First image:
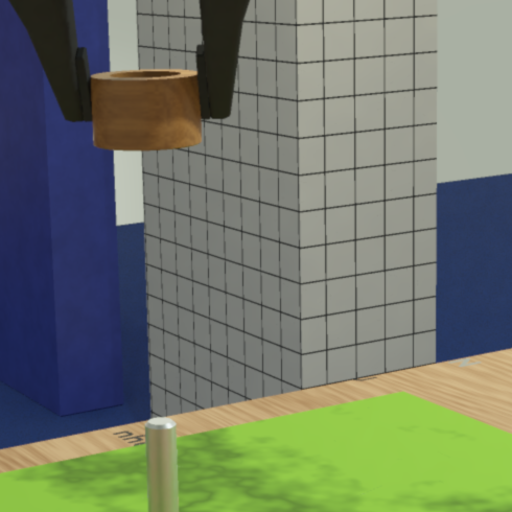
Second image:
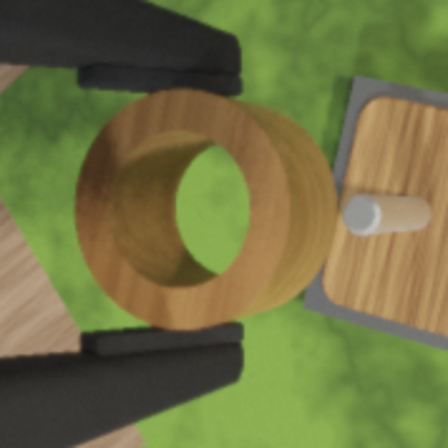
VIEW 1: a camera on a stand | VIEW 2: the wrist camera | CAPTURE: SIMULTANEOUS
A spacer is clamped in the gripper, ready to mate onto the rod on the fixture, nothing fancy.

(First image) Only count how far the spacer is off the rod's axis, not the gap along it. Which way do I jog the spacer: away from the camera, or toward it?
toward
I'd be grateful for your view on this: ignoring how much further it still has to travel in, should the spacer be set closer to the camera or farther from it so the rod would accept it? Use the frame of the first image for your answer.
closer
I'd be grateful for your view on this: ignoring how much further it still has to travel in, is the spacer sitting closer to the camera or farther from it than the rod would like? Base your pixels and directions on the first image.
farther
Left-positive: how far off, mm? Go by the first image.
0.7 mm
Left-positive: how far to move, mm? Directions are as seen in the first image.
-0.7 mm
